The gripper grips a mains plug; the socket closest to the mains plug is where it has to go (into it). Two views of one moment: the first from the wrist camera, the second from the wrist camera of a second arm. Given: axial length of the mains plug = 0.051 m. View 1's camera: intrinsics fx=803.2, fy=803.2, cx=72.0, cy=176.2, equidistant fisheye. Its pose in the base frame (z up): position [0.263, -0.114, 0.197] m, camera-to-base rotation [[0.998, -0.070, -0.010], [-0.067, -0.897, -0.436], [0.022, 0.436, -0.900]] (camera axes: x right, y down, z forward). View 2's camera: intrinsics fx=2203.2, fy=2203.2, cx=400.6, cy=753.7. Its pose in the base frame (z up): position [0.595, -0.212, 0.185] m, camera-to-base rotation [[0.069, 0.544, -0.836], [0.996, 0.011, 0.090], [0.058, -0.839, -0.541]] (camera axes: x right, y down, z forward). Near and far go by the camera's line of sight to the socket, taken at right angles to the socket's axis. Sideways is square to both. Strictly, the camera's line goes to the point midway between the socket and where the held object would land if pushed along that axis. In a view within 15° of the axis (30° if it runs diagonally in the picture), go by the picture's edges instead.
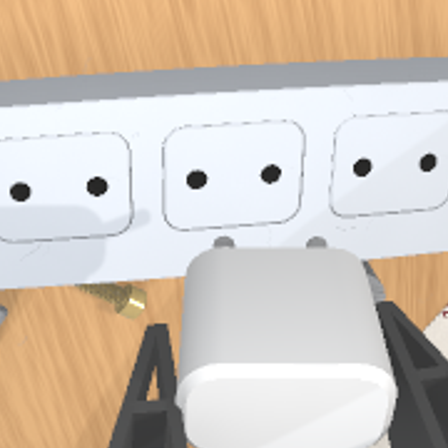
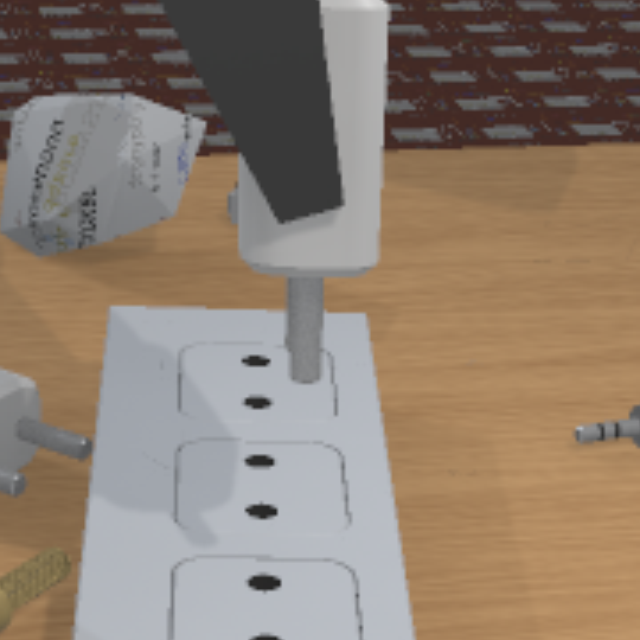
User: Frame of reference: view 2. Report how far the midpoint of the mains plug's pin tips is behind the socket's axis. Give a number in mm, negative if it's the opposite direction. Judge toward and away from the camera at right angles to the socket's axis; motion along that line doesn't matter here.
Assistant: 0.9

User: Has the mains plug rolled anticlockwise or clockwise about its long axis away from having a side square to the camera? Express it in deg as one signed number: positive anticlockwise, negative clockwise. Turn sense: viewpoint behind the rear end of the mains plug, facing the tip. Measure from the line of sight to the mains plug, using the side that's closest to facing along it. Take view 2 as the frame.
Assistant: 3

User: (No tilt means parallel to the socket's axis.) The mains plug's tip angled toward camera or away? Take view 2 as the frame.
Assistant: toward

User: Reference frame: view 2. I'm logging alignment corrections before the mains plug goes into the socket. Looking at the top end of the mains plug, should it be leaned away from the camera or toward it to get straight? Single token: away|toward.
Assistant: toward
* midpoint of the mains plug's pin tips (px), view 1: [270, 244]
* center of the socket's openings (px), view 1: [234, 176]
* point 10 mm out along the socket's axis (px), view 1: [242, 195]
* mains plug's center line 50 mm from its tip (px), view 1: [286, 412]
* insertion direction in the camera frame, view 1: [-0.02, -0.44, 0.90]
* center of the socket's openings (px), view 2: [265, 612]
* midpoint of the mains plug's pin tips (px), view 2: [302, 365]
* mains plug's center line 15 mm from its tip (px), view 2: [305, 259]
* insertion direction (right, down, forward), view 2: [-0.06, 0.84, 0.54]
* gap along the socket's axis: 40.1 mm
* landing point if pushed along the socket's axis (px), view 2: [293, 610]
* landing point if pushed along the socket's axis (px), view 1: [231, 161]

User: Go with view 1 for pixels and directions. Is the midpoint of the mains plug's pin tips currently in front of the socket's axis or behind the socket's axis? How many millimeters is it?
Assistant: in front, 4.2 mm

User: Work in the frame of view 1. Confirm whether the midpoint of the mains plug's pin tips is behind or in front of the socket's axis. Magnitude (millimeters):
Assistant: in front, 4.2 mm
